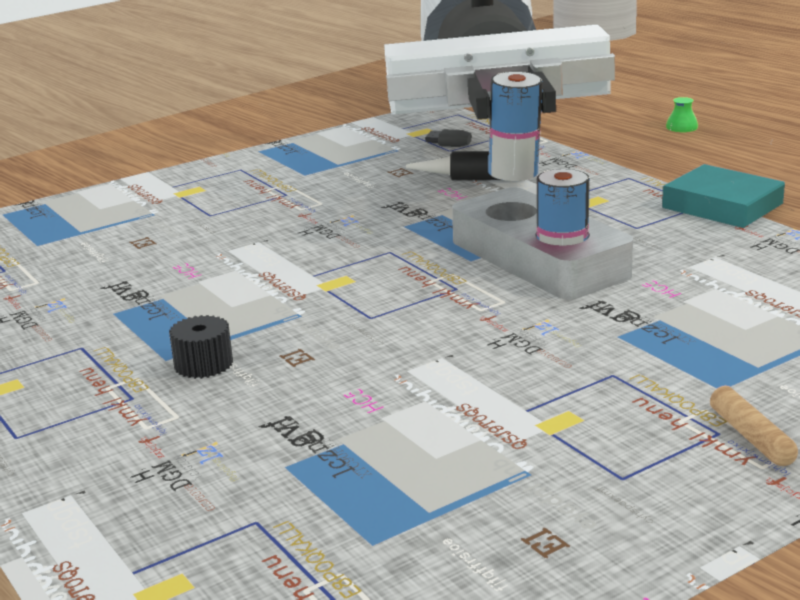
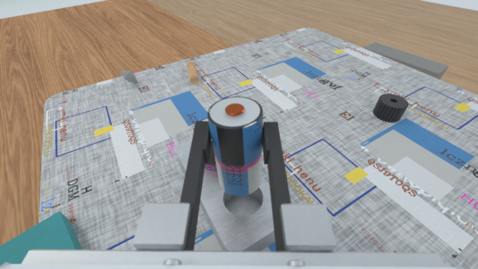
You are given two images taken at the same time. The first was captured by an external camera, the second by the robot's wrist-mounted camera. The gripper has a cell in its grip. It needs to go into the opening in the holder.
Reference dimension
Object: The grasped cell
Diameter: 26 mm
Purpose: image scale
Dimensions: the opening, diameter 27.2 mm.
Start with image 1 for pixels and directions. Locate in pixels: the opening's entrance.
[511, 211]
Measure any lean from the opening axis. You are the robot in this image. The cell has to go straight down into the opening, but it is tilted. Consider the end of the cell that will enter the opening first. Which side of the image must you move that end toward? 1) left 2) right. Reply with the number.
2
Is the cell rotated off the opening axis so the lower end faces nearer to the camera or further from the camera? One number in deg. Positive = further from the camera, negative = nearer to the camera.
2
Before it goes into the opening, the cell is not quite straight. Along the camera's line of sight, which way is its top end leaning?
Toward the camera
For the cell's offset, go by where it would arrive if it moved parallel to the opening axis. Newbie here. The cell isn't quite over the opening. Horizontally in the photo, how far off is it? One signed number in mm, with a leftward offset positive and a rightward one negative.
-1 mm
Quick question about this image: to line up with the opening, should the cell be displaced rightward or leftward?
It should be displaced leftward.
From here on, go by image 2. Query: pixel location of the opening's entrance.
[243, 197]
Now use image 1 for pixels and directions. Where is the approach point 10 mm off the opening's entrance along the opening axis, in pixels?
[511, 193]
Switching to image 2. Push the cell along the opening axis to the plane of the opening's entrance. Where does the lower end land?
[241, 197]
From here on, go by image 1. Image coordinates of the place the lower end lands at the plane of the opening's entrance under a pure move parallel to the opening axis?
[513, 211]
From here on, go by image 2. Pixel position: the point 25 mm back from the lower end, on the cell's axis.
[238, 148]
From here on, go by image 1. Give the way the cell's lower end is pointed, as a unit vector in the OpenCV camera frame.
[0.01, 0.88, 0.47]
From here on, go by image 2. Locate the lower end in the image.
[240, 178]
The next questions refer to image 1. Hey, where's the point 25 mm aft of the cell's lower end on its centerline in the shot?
[515, 126]
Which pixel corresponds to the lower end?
[513, 171]
